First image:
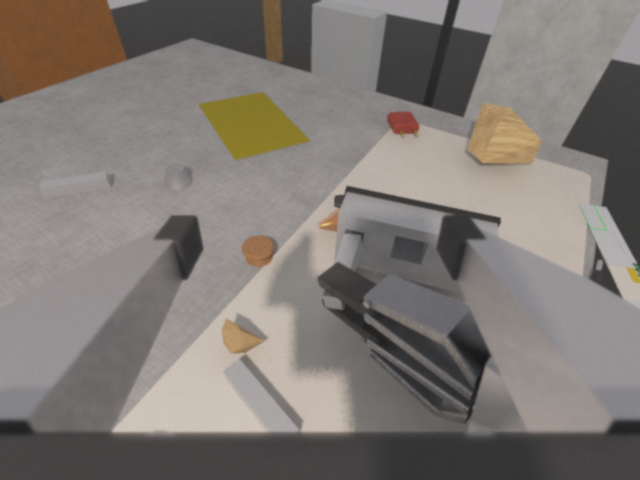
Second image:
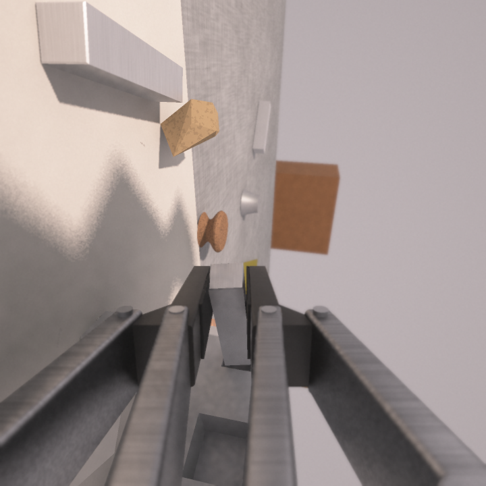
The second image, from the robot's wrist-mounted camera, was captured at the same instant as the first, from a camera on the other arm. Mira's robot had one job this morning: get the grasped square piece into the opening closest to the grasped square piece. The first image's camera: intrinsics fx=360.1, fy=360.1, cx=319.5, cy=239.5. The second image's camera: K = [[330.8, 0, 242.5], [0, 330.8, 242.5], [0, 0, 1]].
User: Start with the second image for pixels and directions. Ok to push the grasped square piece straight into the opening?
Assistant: Not yet. Turn the grasped square piece 11.7 degrees clockwise, as seen from its back end. Then push it straight in.
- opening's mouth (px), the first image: (353, 237)
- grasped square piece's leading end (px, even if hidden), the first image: (353, 240)
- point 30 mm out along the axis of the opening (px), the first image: (345, 264)
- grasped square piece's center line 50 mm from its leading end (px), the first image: (337, 287)
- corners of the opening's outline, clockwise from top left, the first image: (345, 229), (364, 233), (361, 246), (344, 242)
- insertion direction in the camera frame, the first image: [0.29, -0.68, 0.67]
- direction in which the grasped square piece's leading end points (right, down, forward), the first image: [0.29, -0.70, 0.66]
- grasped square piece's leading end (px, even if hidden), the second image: (238, 353)
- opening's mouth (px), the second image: (239, 354)
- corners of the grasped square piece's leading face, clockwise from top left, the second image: (226, 342), (249, 341), (250, 364), (225, 365)
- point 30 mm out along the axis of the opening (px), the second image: (236, 324)
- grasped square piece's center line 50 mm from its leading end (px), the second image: (229, 296)
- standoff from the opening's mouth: 2.2 mm
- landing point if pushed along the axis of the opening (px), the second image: (238, 355)
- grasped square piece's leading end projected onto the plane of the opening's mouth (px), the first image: (354, 238)
